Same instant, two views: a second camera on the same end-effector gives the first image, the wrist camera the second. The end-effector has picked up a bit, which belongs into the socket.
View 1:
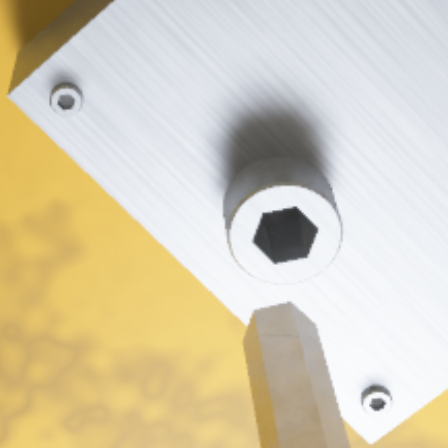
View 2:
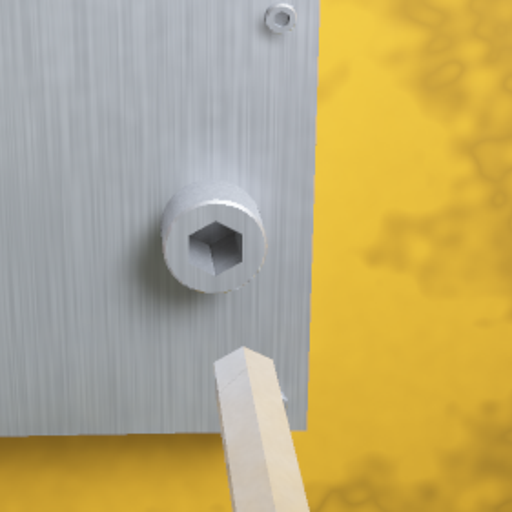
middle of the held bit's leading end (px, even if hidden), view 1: [278, 330]
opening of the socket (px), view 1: [285, 235]
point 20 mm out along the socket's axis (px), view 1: [306, 324]
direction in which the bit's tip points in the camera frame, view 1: [0.00, -0.31, 0.95]
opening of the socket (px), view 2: [215, 248]
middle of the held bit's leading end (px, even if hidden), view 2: [243, 373]
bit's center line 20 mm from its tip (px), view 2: [263, 479]
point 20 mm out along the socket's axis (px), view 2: [230, 321]
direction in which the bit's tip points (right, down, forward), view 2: [0.03, -0.30, 0.95]
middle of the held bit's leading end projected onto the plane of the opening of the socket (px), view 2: [222, 275]
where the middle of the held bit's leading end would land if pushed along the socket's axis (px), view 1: [256, 218]

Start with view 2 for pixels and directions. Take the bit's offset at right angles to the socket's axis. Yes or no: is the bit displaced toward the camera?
No

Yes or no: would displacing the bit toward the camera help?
Yes

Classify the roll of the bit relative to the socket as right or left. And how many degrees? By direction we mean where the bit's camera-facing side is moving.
left, 2°
